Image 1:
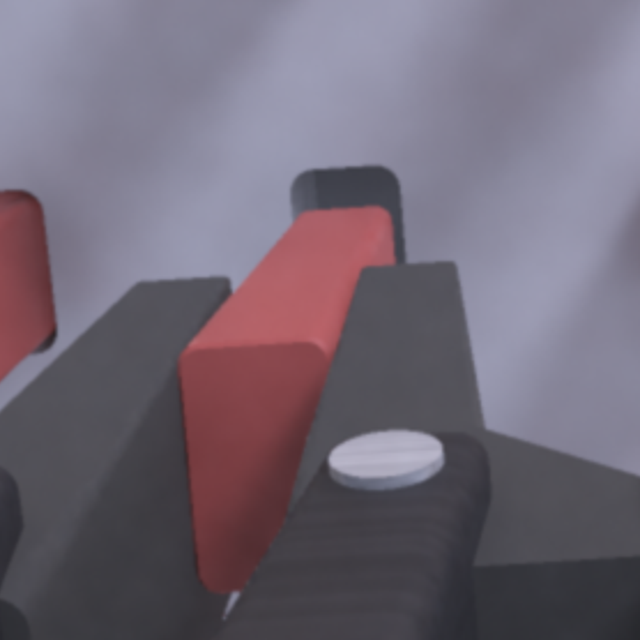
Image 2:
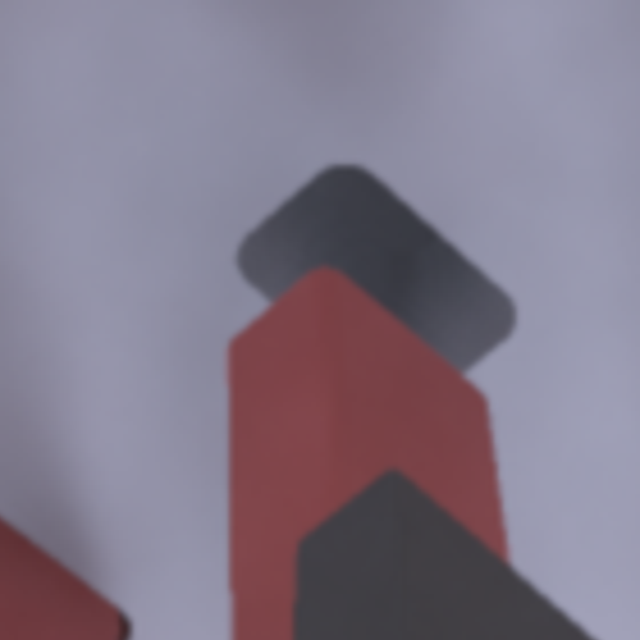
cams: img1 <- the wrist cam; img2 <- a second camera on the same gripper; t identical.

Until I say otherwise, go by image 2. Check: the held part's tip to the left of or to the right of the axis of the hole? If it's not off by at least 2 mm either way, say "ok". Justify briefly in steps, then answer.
Leading end at (358, 375), hole at (377, 288)
Gap along the axis ≈ 10.3 mm
Pushed straight in, it lands at (357, 285)
Its miss has a component of 20.4 px to the left
Scale that way ≈ 16.19 px/mm
Offset = 20.4 / 16.19 = 1.3 mm
So: ok
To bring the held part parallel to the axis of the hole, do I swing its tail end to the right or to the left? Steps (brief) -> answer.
Leading end at (358, 375)
10 mm back along its center line: (366, 478)
If it were straight, that would be at (360, 473)
The difference has a component of 6.4 px to the right
At about 17.91 px/mm, that's 6.4 / 17.91 = 0.4 mm
Its tail end leans asin(0.4 / 10) = 2° that way, so its leading end points to the left
So: left
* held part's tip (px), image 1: (348, 288)
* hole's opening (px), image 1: (350, 250)
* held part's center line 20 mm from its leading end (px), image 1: (322, 342)
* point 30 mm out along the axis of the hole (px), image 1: (312, 342)
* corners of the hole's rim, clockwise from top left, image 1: (287, 170), (398, 163), (411, 329), (302, 336)
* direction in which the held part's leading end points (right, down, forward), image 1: [0.00, -0.10, 1.00]
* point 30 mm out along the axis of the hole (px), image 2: (385, 581)
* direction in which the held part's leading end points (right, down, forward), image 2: [-0.04, -0.60, 0.80]
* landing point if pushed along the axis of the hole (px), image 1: (358, 260)
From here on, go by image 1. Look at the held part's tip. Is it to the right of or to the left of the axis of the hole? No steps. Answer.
right
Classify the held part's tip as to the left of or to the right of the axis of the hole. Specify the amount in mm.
0.8 mm right
